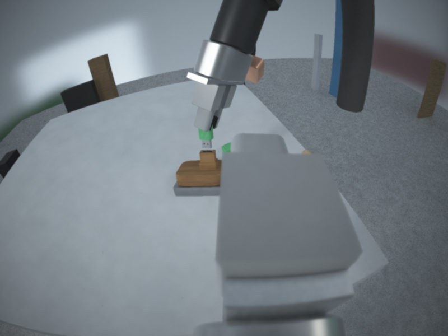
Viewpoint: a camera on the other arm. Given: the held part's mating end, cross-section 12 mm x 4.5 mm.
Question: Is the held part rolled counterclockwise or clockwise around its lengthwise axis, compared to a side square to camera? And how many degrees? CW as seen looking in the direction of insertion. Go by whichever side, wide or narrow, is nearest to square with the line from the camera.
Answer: Hard to tell from this view: somewhere between 58° clockwise and 8° clockwise. I'd look again from closer, or from another side.

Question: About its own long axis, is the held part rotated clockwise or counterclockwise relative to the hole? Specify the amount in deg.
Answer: Hard to tell from this view: somewhere between 28° clockwise and 23° counterclockwise. I'd look again from closer, or from another side.

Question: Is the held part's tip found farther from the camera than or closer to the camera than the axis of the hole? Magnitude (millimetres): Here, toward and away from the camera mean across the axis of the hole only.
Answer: Unclear from this view: somewhere between 1.0 mm closer and 15.0 mm farther. A closer look or another angle would help.

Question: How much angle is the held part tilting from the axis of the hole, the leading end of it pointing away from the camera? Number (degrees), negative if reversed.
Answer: 0

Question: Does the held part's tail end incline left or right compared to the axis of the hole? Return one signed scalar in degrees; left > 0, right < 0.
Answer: 0

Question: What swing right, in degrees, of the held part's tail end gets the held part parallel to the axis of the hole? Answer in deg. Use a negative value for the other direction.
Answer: 0

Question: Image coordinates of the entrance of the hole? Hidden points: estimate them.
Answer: (207, 151)

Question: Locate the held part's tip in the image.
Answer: (207, 147)

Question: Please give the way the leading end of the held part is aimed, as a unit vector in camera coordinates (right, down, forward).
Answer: [0.06, 0.91, 0.41]

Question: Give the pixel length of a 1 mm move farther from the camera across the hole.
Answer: 0.3

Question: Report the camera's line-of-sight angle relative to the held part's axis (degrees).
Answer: 71°

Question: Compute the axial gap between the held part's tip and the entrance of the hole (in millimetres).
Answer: 4.1 mm

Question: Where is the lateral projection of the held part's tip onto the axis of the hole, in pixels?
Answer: (207, 148)

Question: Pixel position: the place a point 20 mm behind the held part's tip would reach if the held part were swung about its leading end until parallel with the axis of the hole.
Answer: (205, 132)
